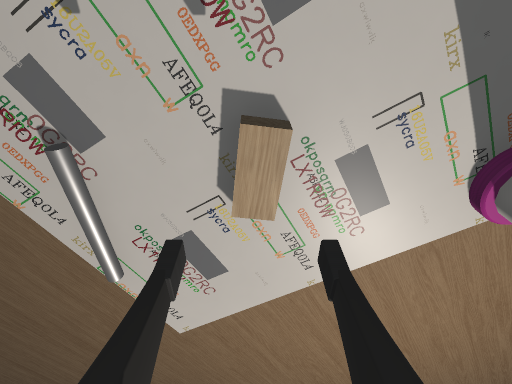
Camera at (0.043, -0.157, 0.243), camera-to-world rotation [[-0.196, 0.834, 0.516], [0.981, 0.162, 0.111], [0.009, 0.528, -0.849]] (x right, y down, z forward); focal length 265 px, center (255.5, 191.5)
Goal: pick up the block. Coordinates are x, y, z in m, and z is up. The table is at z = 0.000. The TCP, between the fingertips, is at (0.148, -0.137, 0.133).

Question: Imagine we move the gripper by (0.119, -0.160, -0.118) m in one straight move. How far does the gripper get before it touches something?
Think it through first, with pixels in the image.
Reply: Path of the gripper's tip: (252, 250) to (90, 231)
Height above the table: 0.133 m to 0.014 m
Nothing is in the way.
Answer: All the way

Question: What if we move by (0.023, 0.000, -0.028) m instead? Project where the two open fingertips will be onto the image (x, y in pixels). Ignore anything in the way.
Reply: (191, 245) and (300, 246)

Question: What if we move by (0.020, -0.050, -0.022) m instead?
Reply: (113, 237) and (229, 237)

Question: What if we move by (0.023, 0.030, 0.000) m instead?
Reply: (231, 283) and (353, 283)

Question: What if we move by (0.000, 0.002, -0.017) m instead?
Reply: (194, 231) and (316, 231)

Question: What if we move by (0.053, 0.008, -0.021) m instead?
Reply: (198, 283) and (300, 283)

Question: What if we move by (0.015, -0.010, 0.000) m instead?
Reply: (165, 266) and (294, 266)

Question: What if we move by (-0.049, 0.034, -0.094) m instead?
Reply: (258, 125) and (354, 126)

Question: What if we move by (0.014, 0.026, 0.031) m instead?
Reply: (222, 322) and (372, 321)
